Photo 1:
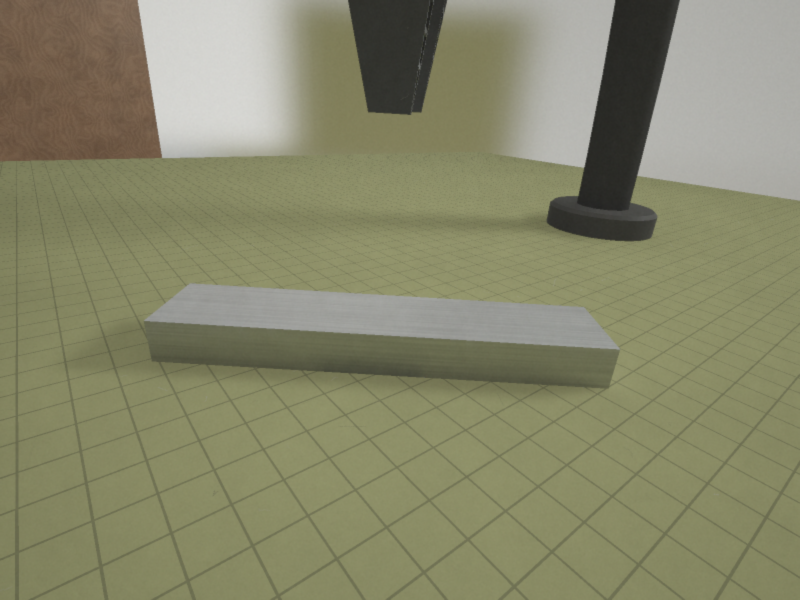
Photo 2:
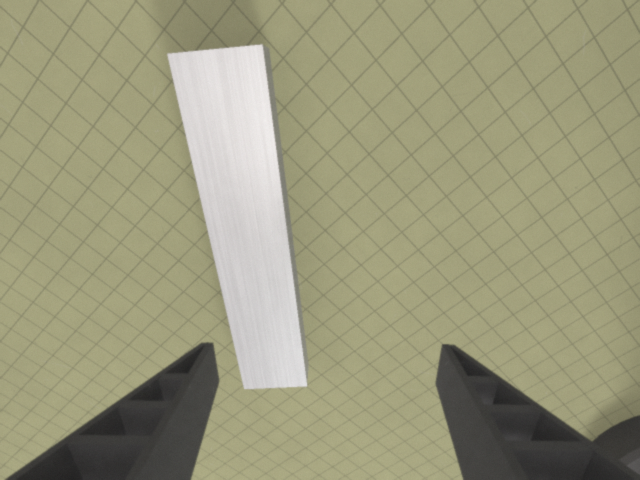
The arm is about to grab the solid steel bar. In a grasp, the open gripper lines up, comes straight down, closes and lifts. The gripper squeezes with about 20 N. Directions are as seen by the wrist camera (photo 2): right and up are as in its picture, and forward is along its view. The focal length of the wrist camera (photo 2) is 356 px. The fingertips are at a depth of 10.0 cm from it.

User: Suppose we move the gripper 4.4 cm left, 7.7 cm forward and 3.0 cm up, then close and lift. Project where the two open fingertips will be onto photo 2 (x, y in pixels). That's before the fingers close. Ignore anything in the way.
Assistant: [173, 249] and [298, 249]

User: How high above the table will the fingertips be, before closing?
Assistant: 0.8 cm

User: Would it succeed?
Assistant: Yes
